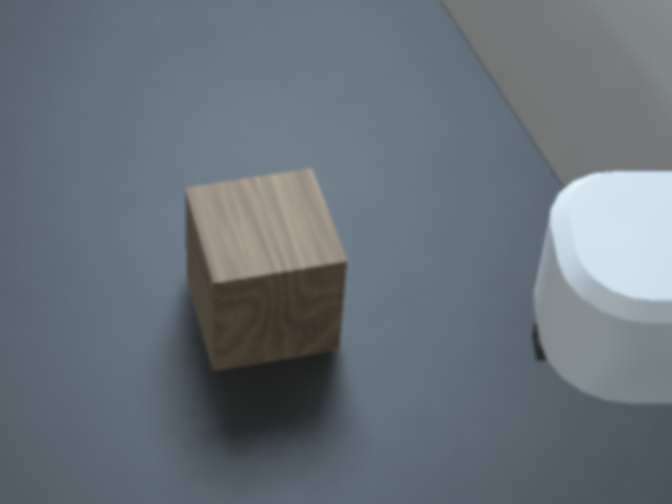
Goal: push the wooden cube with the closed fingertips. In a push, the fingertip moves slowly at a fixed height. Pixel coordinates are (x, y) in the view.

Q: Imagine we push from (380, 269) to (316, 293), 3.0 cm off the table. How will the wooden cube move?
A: It slides, and turns clockwise by about 20° (seen from above).
